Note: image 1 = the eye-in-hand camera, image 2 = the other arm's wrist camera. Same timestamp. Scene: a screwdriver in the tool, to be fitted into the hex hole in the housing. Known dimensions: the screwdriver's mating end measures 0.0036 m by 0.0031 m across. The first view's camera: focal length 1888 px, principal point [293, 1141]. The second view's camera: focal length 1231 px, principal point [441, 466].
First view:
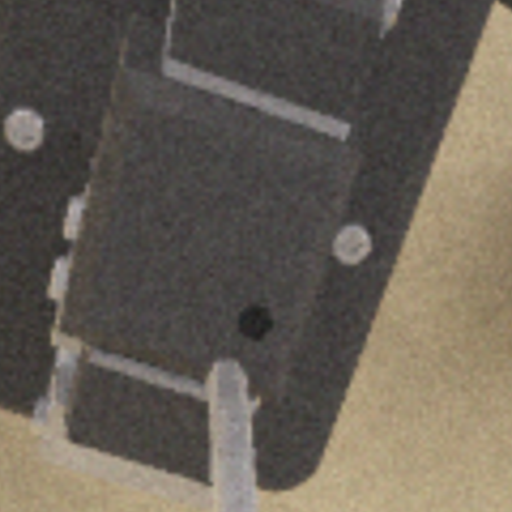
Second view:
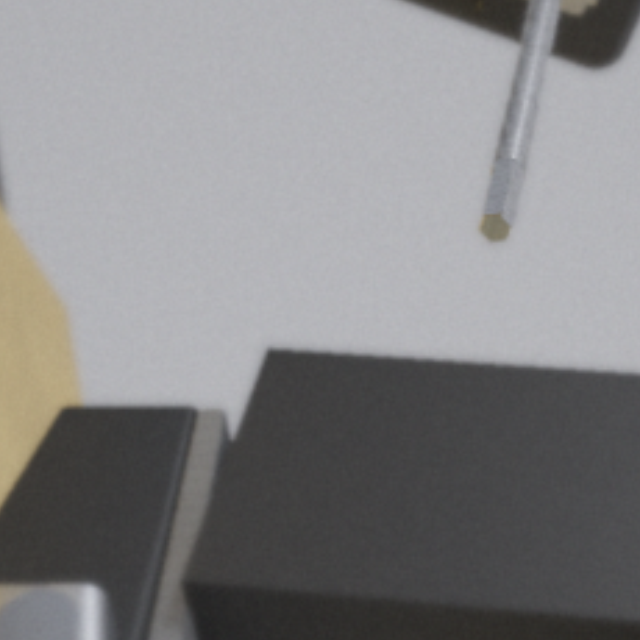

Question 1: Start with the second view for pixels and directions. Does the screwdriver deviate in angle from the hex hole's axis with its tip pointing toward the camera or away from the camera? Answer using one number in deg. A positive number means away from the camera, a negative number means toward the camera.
1
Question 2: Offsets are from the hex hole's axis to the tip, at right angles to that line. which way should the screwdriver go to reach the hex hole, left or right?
left
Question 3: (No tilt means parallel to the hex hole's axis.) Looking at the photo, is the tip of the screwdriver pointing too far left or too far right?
It's pointing too far left.
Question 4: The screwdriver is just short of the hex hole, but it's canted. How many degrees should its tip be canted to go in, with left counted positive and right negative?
-2°
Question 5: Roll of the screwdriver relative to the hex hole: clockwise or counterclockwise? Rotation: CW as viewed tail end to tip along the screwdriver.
counterclockwise
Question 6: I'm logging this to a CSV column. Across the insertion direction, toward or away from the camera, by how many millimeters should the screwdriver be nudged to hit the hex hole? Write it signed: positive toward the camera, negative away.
3.7
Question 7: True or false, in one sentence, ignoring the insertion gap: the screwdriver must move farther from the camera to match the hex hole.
False, it must not move farther from the camera.
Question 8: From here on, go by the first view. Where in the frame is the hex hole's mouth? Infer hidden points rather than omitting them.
[254, 322]
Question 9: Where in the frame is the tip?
[226, 376]
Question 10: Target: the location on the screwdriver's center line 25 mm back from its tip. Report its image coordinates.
[234, 487]
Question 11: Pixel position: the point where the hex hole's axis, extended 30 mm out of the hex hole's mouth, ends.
[258, 438]
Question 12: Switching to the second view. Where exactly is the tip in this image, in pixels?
[495, 229]
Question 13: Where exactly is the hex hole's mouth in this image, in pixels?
[393, 398]
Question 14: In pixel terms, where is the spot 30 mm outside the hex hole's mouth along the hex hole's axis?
[443, 186]
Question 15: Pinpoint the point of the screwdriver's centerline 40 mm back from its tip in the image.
[537, 39]
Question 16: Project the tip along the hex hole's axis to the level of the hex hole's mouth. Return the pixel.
[459, 450]
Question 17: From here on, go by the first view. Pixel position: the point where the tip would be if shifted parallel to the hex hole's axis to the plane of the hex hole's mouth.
[226, 263]
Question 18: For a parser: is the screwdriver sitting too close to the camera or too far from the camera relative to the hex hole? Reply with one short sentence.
It is too close to the camera.
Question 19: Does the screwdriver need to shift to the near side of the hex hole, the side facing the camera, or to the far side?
far
